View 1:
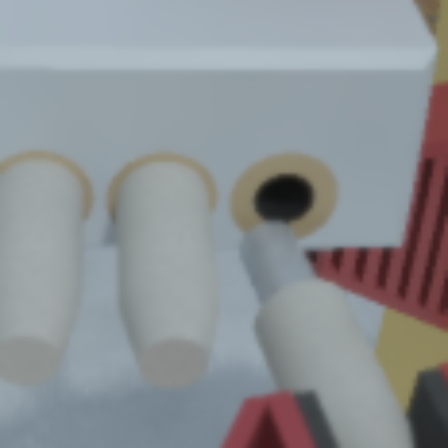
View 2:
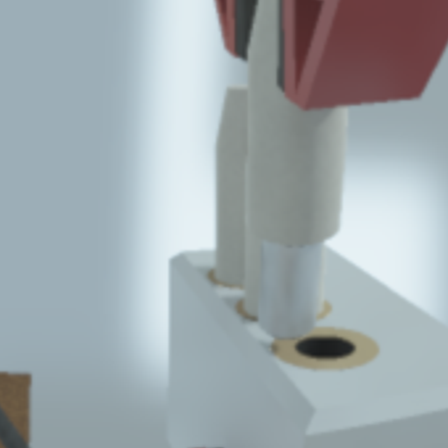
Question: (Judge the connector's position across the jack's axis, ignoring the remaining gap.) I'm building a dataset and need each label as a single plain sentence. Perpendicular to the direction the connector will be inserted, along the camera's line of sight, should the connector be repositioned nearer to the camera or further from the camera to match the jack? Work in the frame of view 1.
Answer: It should be repositioned nearer to the camera.
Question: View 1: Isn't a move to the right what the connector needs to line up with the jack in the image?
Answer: Yes
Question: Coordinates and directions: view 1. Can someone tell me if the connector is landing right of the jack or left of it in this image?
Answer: It's landing left of it.
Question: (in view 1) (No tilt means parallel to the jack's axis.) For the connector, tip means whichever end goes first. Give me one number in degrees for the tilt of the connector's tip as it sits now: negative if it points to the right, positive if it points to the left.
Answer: +9.6°
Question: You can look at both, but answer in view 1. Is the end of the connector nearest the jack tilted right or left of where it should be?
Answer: left
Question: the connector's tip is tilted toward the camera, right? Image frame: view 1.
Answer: yes
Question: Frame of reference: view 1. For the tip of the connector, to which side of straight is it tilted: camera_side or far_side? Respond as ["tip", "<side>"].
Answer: ["tip", "camera_side"]
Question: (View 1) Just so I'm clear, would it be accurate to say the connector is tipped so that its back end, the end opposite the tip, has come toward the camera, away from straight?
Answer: No
